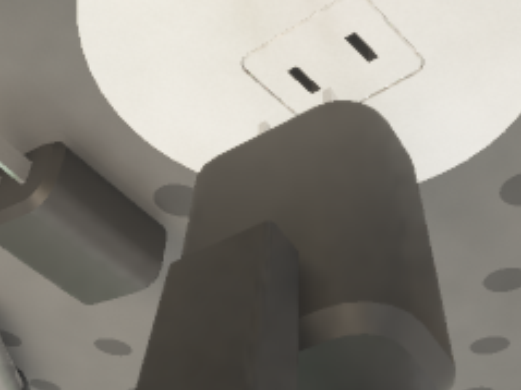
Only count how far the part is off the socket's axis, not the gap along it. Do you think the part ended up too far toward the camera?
No
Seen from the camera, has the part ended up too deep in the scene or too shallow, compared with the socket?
Too deep
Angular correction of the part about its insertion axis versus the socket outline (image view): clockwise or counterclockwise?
counterclockwise
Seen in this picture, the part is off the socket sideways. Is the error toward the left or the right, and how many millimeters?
Toward the left, 4.7 mm
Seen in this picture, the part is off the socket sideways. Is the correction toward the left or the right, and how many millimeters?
Toward the right, 4.7 mm
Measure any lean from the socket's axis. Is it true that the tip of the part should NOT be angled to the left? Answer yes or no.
yes
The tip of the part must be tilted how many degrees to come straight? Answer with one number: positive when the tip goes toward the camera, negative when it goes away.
+14°
